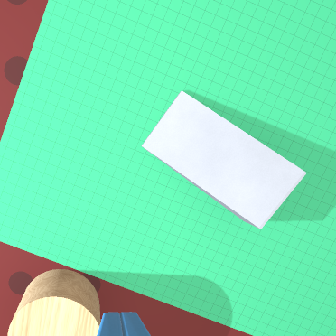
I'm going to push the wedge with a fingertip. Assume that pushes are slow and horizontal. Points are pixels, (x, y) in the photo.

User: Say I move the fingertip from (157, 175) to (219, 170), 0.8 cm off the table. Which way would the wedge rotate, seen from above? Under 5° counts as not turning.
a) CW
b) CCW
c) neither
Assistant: a
